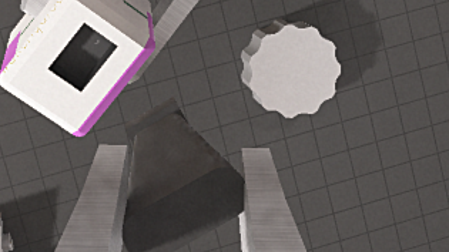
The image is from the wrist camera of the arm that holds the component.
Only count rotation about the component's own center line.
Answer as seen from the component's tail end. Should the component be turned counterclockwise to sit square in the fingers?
No
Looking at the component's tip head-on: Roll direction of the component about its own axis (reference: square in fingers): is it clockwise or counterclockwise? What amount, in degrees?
Clockwise, 30.0°
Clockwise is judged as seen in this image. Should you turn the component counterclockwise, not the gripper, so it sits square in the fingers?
No
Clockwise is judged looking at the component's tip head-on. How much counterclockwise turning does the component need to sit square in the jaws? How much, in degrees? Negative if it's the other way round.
30.0
